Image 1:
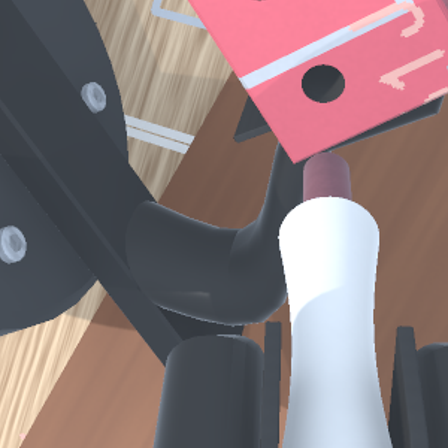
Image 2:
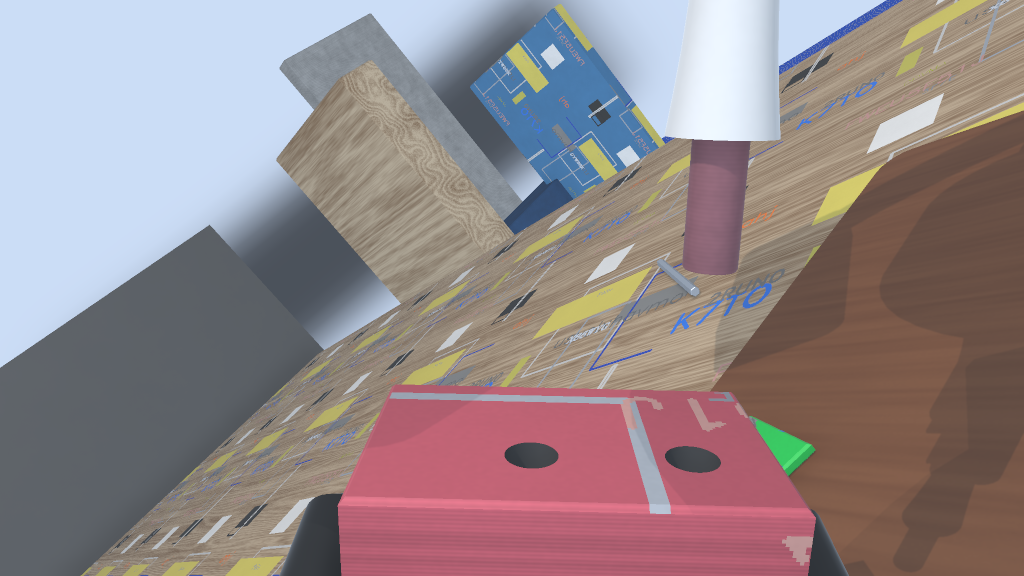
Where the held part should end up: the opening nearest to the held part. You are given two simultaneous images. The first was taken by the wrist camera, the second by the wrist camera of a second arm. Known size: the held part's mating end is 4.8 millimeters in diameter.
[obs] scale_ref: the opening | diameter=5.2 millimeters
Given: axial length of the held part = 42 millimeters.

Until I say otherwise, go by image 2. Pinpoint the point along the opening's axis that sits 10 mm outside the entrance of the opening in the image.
(701, 360)

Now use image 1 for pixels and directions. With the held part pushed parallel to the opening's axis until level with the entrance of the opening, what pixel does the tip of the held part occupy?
(323, 83)

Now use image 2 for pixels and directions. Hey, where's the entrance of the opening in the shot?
(692, 459)

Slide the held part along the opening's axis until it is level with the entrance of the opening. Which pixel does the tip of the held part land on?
(692, 459)

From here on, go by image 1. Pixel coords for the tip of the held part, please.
(326, 171)

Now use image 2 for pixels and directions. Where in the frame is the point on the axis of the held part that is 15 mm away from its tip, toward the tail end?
(725, 93)

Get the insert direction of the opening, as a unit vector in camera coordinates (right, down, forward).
[-0.02, 0.96, 0.26]

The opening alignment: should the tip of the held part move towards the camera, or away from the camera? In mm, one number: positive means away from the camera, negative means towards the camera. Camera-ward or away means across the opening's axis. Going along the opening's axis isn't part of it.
0.0

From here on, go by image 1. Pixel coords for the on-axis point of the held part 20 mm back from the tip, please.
(331, 298)

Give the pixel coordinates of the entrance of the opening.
(323, 83)

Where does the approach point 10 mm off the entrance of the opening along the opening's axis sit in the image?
(324, 127)

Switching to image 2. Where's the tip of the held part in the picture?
(709, 268)
